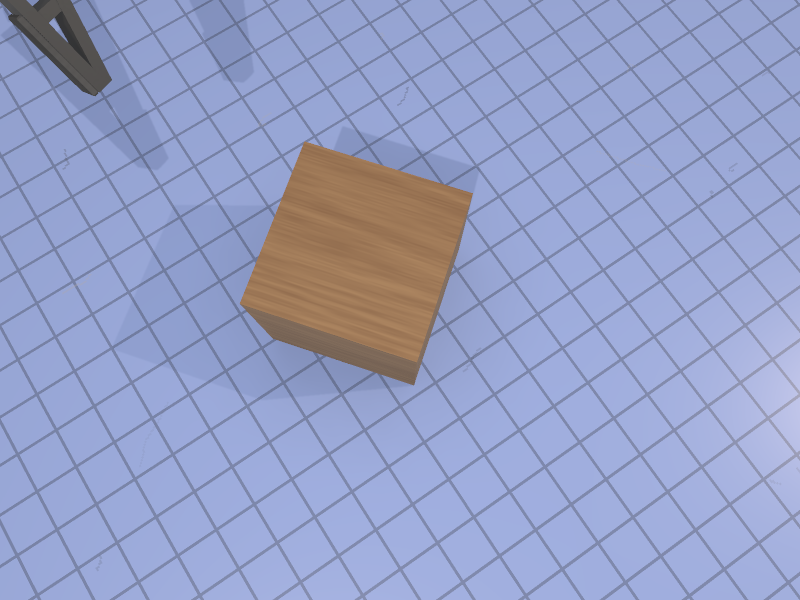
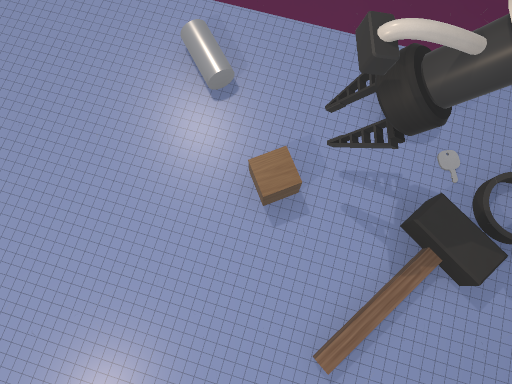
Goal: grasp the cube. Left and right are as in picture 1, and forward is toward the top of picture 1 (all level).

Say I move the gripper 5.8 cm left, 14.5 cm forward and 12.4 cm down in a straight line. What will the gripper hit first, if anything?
The mallet
